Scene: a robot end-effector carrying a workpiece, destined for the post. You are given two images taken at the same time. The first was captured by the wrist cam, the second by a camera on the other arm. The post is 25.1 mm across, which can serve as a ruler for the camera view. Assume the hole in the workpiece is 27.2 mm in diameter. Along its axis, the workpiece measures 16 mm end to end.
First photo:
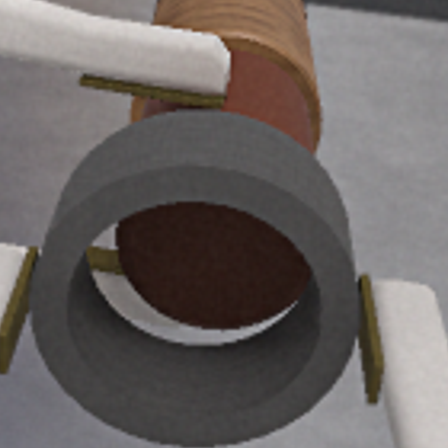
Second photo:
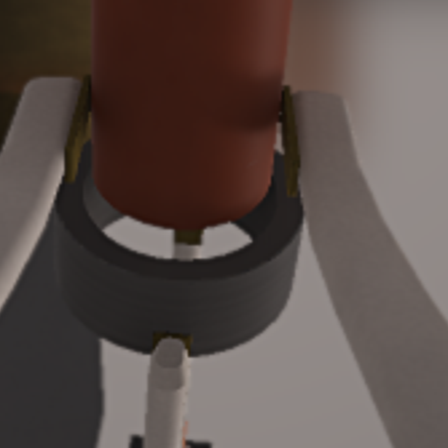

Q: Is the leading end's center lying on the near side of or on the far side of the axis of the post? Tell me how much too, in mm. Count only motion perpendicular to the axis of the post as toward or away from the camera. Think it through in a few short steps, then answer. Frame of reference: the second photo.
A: The second photo: leading end at (180, 191), post at (181, 179)
The first photo: leading end at (200, 247), post at (219, 249)
Let g be the gap along the axis, d the offset away from the second photo's camera, and s the offset to the right in the second photo
s ≈ 0.1 mm
In the second photo it looks 1.7 mm out along the axis: 0.75 g - 0.66 d = 1.7
In the first photo it looks -2.2 mm across the axis (right is positive): 1.0 d + 0.08 s = -2.2
Solving: g = 0.3 mm, d = -2.2 mm
Final answer: 2.2 mm to the near side
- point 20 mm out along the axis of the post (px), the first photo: (214, 337)
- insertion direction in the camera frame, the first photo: [0.10, -0.25, 0.96]
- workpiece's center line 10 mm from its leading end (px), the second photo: (177, 241)
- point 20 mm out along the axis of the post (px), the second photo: (174, 274)
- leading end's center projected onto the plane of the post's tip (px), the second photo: (180, 189)
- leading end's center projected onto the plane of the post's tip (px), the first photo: (200, 246)

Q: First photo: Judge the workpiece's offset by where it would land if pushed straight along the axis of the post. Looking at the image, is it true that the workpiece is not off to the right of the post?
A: Yes

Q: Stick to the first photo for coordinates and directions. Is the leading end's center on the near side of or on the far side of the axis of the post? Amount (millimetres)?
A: 0.2 mm to the near side

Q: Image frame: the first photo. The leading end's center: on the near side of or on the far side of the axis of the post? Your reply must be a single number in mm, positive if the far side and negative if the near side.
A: -0.2
